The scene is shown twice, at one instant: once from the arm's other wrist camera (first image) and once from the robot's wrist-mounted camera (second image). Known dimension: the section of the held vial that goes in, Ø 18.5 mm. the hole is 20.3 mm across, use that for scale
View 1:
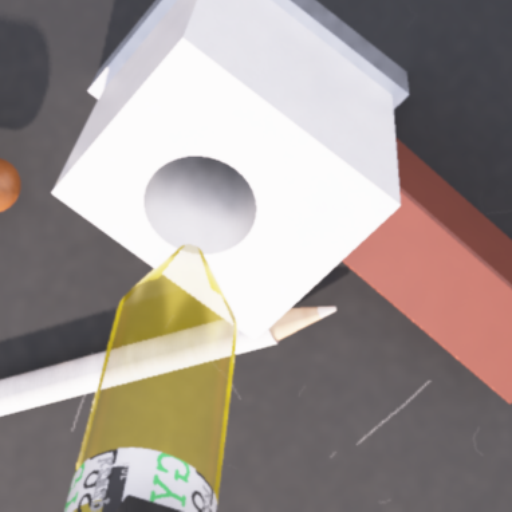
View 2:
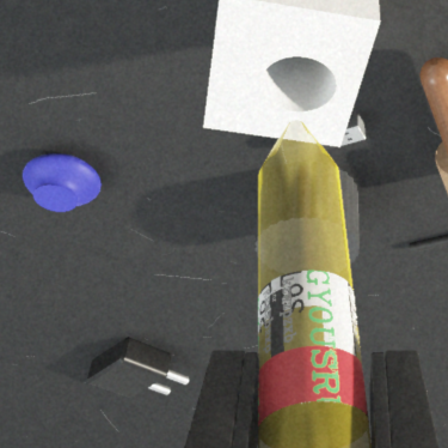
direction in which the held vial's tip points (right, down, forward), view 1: [0.15, -0.52, 0.84]
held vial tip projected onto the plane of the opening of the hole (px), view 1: [201, 207]
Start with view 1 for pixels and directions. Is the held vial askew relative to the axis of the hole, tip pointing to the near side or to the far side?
near side
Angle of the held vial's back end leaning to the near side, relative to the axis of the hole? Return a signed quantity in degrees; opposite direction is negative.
-6
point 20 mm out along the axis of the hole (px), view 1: [183, 269]
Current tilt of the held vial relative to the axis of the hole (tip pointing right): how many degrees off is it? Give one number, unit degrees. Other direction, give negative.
-2
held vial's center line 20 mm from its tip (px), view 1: [173, 340]
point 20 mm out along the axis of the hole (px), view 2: [295, 141]
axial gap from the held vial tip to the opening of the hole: 1.55 cm
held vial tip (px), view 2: [296, 126]
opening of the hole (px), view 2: [298, 85]
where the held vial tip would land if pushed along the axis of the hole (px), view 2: [298, 84]
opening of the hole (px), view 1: [199, 206]
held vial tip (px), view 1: [189, 255]
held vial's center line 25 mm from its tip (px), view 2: [300, 204]
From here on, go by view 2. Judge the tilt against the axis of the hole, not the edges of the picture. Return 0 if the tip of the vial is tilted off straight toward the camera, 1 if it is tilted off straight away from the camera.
1
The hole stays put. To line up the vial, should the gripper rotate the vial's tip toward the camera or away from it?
Rotate the tip 4° toward the camera.
